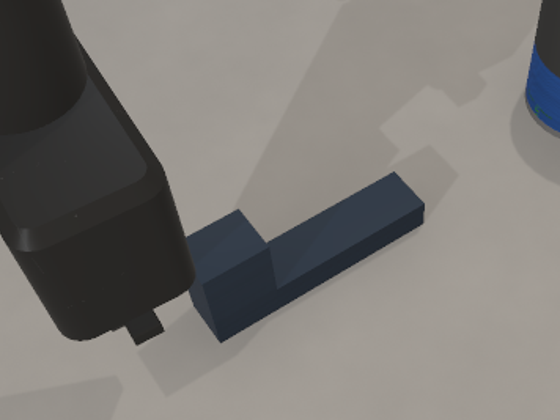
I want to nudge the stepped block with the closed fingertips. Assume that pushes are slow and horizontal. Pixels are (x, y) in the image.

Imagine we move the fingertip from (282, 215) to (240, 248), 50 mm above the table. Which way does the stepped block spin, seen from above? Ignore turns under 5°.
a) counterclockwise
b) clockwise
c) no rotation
c
